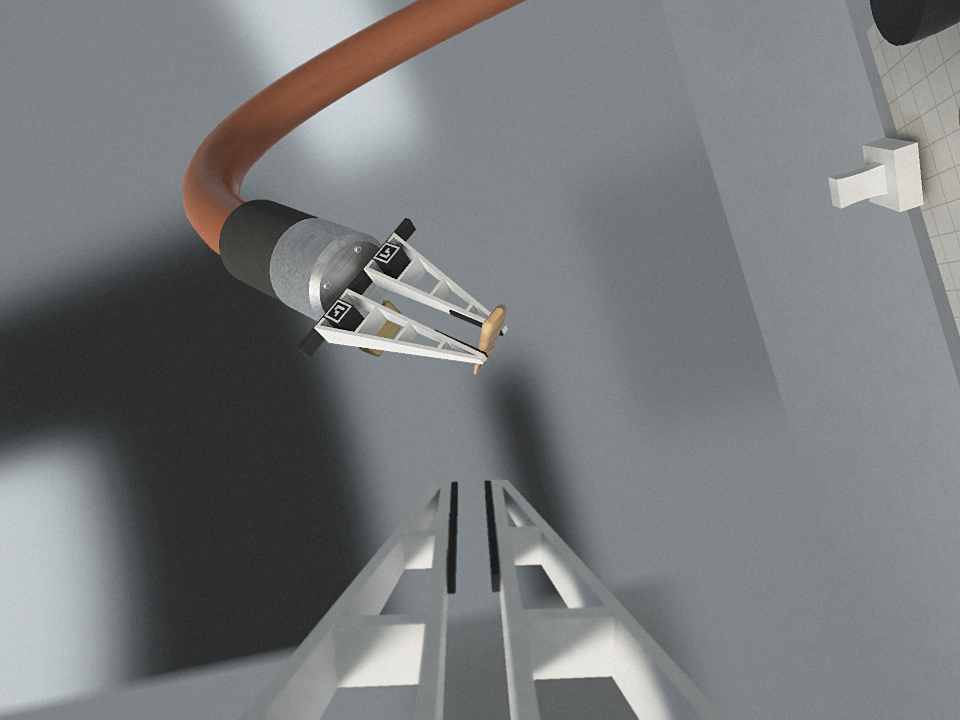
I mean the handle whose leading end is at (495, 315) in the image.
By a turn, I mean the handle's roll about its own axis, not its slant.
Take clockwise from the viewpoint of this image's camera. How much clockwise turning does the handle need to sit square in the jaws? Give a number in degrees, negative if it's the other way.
-5
